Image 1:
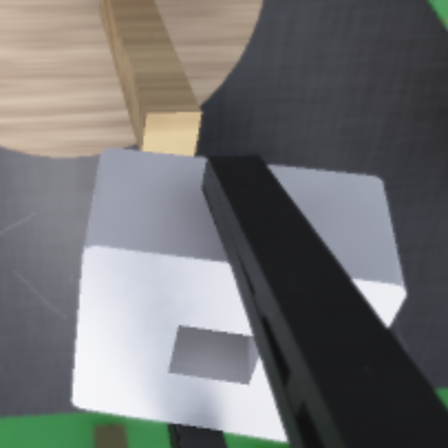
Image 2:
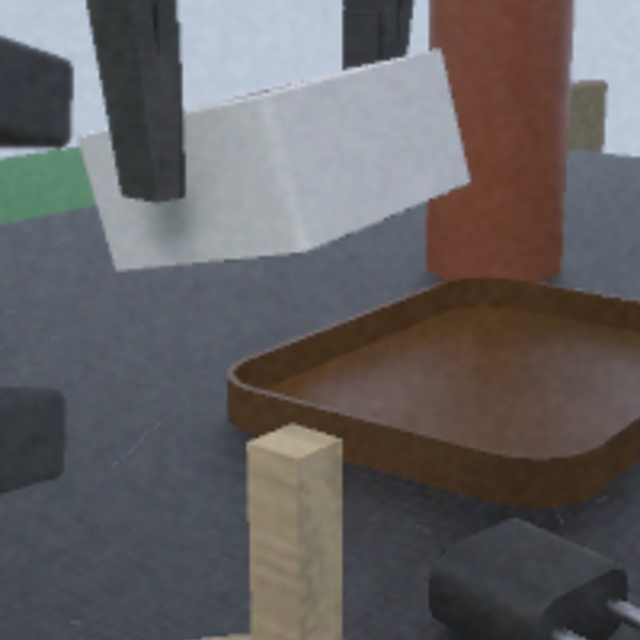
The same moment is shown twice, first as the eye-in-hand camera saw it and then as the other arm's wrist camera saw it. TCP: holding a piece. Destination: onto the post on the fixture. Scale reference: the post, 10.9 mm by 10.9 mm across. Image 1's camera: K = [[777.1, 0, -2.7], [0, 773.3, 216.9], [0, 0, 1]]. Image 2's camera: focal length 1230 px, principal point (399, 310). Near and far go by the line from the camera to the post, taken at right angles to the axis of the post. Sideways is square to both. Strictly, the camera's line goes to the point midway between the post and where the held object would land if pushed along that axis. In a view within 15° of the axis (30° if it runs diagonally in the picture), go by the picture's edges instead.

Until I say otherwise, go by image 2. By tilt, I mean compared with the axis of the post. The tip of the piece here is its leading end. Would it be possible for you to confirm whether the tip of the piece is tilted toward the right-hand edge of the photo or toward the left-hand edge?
It is tilted toward the right-hand edge.
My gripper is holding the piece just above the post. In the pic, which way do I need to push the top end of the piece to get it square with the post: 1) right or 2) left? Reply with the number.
1
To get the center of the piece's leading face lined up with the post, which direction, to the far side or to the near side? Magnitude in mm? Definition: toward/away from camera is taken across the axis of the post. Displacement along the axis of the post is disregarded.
0 mm
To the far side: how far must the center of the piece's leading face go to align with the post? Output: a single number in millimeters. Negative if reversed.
0
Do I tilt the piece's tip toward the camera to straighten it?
No.
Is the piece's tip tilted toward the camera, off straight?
Yes.
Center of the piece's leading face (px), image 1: (216, 252)
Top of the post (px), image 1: (170, 135)
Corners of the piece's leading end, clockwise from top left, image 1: (101, 145), (386, 176), (312, 343), (86, 311)
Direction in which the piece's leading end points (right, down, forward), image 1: [0.20, -0.70, 0.69]
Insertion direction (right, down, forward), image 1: [-0.02, -0.63, 0.77]
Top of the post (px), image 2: (294, 441)
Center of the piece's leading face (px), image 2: (295, 226)
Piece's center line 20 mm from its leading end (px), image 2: (262, 99)
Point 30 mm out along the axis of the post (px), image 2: (292, 262)
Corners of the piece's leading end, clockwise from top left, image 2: (110, 273), (288, 206), (475, 181), (304, 254)
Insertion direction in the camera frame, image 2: [-0.01, 0.96, 0.28]
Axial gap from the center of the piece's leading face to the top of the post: 36 mm
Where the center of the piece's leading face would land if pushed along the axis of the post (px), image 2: (297, 441)
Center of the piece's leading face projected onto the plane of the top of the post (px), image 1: (173, 135)
